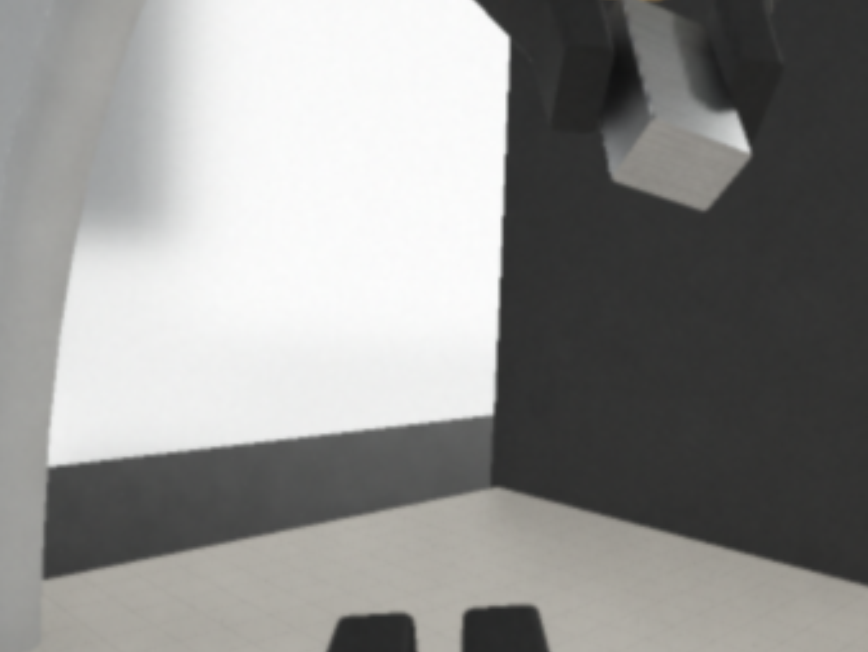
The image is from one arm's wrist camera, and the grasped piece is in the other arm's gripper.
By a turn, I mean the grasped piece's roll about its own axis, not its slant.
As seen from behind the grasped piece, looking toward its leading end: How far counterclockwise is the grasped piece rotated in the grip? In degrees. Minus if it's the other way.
18

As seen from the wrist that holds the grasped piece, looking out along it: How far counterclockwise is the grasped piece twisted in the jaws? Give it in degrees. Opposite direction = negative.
18

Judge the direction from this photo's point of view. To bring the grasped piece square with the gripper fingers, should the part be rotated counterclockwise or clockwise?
Counterclockwise

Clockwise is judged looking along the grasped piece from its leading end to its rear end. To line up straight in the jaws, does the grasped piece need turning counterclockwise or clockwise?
Counterclockwise

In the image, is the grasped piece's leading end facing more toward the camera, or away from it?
Toward
